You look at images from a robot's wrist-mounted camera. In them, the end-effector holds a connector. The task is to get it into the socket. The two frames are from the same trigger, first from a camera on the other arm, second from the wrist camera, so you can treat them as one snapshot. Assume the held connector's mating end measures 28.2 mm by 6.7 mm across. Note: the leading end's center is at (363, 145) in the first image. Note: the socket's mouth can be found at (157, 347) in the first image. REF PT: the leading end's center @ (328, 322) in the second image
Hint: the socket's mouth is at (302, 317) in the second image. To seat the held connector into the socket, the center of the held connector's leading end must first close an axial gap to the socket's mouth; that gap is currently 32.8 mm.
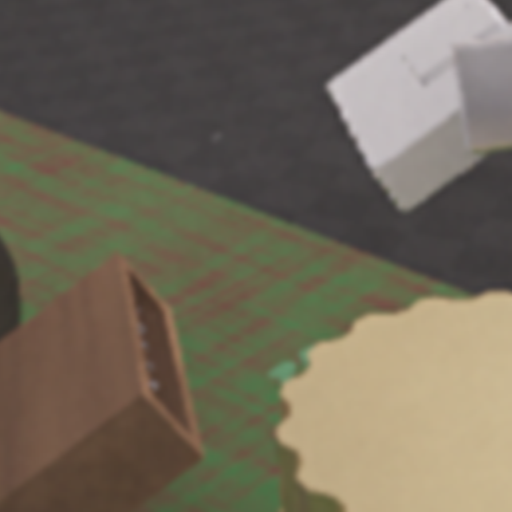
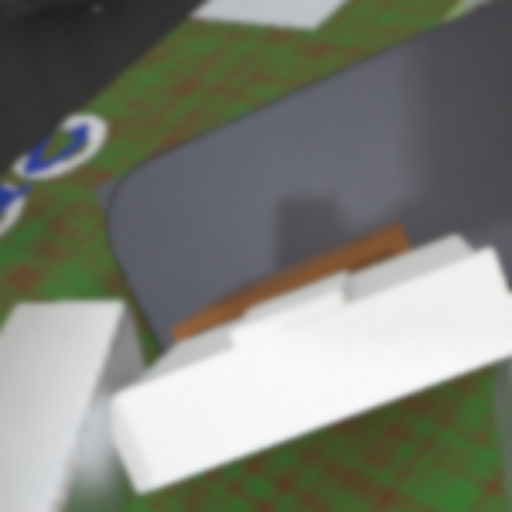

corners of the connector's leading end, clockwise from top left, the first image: (326, 83), (355, 123), (405, 215), (371, 170)
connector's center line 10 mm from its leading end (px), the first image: (432, 95)
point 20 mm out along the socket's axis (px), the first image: (295, 243)
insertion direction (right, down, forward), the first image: [-0.79, 0.61, 0.05]
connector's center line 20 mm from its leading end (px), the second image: (311, 370)
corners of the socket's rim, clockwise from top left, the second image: (188, 336), (394, 245), (416, 299), (212, 387)
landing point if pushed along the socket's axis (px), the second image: (344, 286)
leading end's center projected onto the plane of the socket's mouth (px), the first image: (144, 310)
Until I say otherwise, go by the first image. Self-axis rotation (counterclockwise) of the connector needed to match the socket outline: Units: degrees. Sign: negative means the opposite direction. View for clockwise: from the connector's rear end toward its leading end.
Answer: 2
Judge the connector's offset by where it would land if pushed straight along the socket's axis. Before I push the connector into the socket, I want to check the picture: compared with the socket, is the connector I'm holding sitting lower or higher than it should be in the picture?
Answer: higher
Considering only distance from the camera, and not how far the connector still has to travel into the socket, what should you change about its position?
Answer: Move it closer to the camera
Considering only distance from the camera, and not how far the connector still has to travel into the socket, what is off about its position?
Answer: It is too far from the camera
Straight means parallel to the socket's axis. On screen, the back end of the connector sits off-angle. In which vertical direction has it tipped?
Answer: Down
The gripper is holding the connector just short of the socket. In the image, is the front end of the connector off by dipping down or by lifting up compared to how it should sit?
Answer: up
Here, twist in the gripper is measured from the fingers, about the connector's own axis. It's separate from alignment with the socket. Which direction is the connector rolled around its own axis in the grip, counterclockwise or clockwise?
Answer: counterclockwise
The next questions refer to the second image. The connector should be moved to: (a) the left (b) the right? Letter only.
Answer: a
